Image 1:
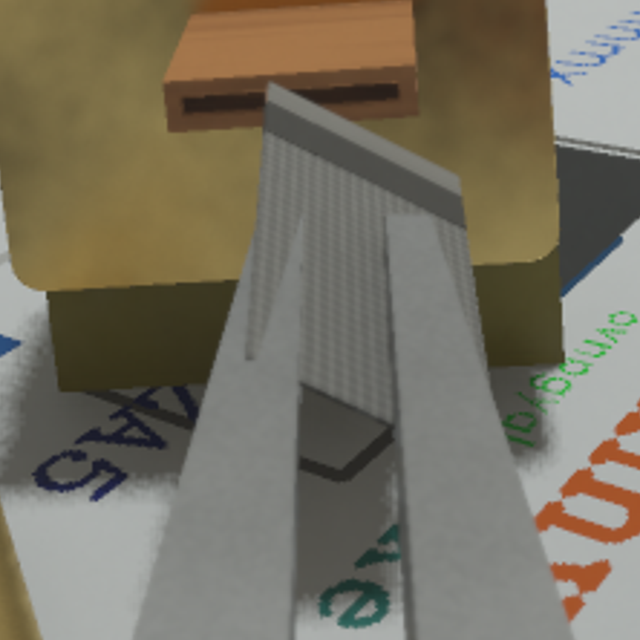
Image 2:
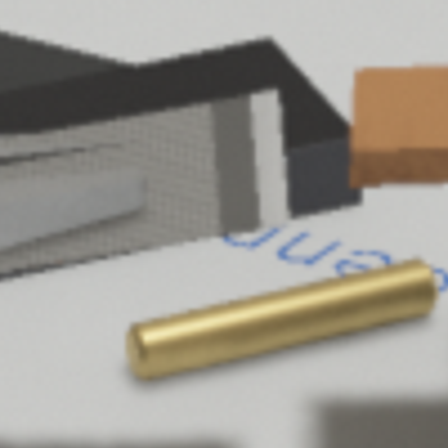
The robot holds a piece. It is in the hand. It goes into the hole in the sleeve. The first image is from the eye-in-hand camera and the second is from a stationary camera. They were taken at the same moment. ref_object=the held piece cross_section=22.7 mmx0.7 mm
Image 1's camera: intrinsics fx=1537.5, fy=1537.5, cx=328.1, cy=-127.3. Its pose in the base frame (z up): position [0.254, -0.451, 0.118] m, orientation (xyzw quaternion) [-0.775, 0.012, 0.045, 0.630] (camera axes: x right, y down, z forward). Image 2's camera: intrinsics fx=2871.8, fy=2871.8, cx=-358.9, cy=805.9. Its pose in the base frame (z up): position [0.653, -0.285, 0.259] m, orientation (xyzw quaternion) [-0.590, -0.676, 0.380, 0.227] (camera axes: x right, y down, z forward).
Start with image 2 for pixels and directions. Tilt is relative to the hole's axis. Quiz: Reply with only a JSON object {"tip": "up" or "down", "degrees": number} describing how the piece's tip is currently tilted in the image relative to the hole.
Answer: {"tip": "up", "degrees": 8}

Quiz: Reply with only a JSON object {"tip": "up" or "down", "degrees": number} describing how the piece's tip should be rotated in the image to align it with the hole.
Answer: {"tip": "down", "degrees": 8}

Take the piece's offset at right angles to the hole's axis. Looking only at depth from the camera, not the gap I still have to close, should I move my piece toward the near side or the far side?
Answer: Toward the far side.

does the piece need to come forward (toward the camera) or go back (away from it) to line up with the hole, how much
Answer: back, 7.1 mm

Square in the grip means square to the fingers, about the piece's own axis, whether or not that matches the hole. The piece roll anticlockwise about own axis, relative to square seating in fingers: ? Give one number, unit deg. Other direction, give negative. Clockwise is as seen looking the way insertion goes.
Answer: -29

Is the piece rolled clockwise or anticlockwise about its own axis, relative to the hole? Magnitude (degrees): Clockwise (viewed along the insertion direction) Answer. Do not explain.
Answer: 34° clockwise

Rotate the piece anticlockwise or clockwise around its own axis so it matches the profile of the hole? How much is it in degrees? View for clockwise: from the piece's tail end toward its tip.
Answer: 34° anticlockwise

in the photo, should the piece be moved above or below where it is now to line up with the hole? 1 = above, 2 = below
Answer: 1

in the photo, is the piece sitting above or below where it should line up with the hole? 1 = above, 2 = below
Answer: 2

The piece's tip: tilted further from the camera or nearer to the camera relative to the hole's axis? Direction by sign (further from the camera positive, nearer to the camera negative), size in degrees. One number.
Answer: -2

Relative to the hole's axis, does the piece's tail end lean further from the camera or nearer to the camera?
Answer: further
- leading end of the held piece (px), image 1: (363, 132)
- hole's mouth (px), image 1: (290, 99)
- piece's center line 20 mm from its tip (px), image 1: (368, 239)
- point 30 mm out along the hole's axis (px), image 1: (270, 213)
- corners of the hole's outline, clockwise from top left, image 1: (182, 98), (398, 83), (399, 100), (184, 114)
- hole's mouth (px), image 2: (351, 127)
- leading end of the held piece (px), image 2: (283, 157)
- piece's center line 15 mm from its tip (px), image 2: (183, 175)
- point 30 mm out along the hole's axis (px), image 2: (151, 135)
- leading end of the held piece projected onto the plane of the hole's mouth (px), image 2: (351, 155)
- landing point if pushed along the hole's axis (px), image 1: (365, 98)
